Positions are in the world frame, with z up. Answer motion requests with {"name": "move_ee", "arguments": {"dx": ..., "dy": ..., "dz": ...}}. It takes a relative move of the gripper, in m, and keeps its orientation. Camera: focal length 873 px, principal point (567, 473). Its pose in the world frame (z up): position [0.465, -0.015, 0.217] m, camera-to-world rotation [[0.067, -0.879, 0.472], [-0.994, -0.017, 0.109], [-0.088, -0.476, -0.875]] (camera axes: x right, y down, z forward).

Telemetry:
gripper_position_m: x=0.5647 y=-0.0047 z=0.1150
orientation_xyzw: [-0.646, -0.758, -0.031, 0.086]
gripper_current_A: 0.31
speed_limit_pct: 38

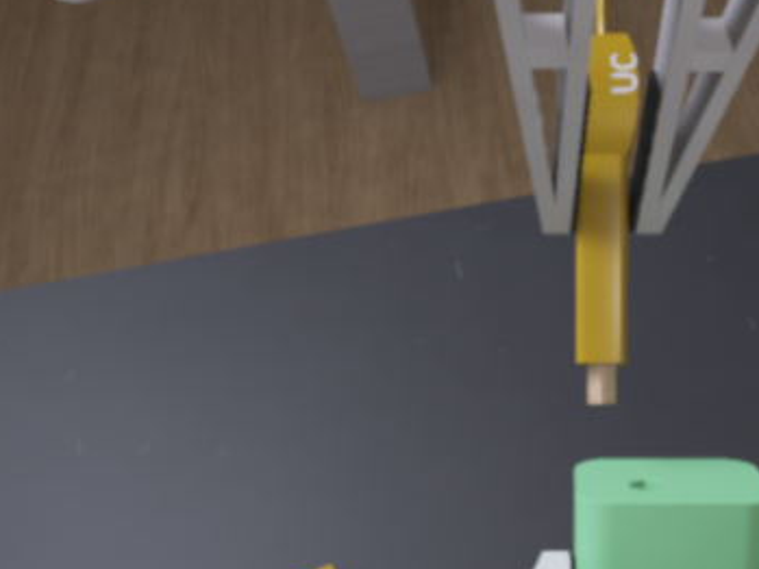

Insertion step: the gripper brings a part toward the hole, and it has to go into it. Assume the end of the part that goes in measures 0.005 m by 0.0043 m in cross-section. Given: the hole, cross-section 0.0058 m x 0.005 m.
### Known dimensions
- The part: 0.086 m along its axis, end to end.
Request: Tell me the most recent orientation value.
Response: [-0.646, -0.758, -0.031, 0.086]

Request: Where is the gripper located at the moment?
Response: x=0.5647 y=-0.0047 z=0.1150
